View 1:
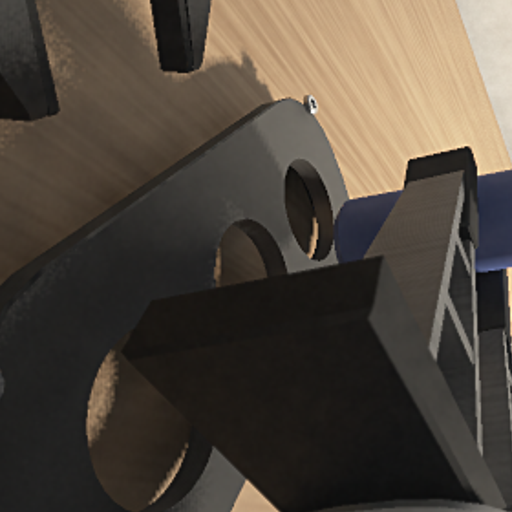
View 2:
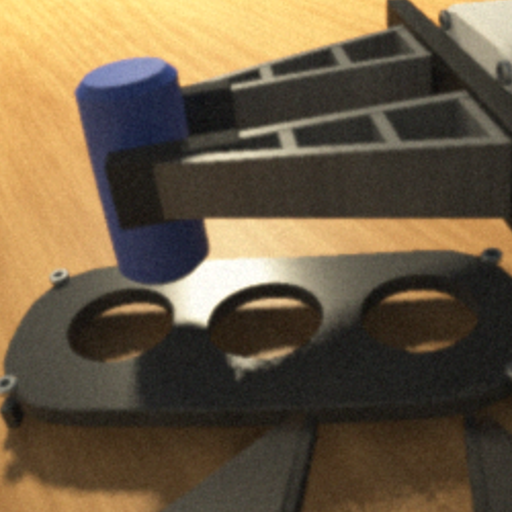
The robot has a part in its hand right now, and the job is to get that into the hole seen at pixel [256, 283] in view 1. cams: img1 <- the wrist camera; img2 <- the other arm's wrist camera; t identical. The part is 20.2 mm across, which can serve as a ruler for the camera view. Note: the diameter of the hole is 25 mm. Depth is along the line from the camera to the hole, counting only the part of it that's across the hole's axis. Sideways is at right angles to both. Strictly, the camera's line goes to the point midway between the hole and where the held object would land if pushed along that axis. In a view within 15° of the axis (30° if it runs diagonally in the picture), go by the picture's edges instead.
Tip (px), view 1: [348, 246]
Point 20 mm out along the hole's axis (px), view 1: [354, 264]
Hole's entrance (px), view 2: [264, 318]
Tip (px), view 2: [165, 263]
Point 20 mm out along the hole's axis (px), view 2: [249, 238]
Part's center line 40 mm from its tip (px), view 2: [126, 84]
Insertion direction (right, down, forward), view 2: [0.01, 0.85, 0.53]
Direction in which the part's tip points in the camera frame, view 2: [0.02, 0.86, 0.50]
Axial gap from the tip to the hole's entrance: 0.0110 m
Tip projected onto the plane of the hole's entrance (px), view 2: [176, 304]
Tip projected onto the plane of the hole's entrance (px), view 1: [303, 255]
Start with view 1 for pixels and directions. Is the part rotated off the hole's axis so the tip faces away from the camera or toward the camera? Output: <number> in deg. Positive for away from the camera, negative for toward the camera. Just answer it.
-1
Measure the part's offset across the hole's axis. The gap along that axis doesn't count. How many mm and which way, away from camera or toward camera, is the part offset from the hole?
20.9 mm away from the camera.
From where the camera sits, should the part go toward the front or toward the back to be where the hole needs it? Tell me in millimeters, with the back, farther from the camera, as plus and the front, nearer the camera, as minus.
-20.9 mm
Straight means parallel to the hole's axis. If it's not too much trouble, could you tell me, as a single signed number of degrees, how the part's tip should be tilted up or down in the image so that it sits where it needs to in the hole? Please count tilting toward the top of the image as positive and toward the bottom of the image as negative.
-2°
